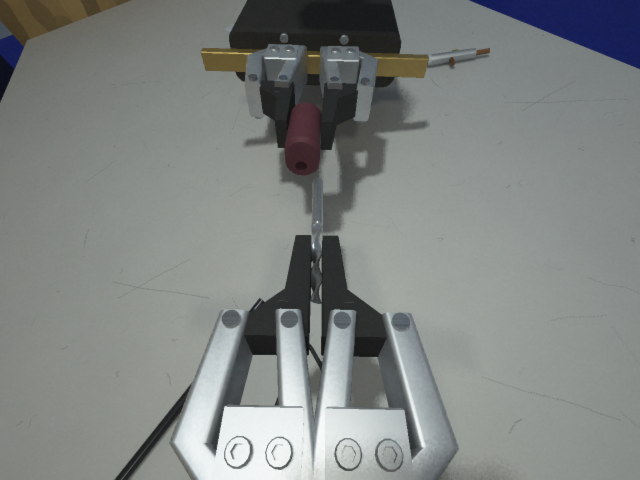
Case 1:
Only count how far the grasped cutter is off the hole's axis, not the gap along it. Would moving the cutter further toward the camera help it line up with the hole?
No

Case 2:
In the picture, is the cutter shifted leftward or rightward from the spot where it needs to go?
It's shifted rightward.

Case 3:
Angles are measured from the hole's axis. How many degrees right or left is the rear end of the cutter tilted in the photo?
2° right.

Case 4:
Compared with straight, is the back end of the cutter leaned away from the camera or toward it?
Toward the camera

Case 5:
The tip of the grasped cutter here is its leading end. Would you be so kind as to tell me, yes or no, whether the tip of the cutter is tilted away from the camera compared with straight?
Yes
